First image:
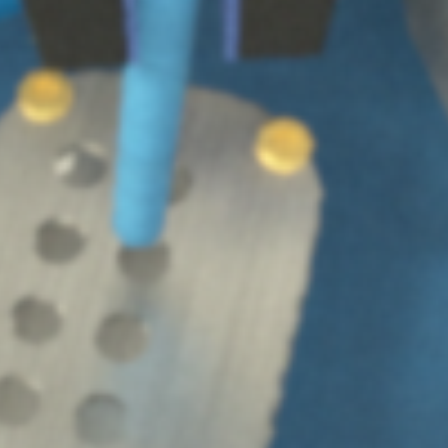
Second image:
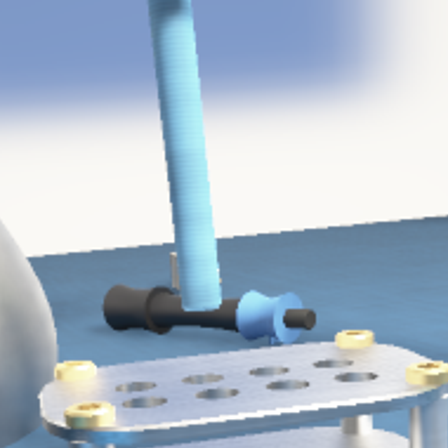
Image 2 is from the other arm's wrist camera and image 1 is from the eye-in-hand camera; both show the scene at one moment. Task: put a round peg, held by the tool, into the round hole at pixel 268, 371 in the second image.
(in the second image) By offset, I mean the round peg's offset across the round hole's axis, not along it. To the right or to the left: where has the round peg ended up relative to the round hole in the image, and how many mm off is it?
To the left, 8.4 mm

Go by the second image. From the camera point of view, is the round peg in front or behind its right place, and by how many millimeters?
In front, 2.2 mm

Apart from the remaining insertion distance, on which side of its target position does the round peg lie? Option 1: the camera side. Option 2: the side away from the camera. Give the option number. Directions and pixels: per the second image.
1

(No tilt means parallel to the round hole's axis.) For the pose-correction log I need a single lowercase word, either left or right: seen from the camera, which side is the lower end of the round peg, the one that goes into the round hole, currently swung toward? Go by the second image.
right

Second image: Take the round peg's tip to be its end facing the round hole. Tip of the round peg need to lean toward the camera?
No
